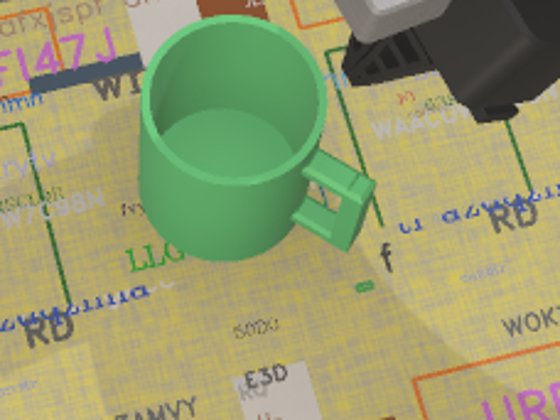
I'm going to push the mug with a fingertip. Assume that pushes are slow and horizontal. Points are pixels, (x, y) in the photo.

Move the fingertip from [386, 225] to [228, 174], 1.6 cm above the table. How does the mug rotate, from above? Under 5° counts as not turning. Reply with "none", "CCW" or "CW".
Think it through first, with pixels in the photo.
In the photo, it goes mostly left.
The center of mass is at [239, 155]. Projected to the push's height, it's at [236, 176].
The push's line passes through the center of mass.
Pushing left, through the center of mass, slides it with almost no turn.
Answer: none
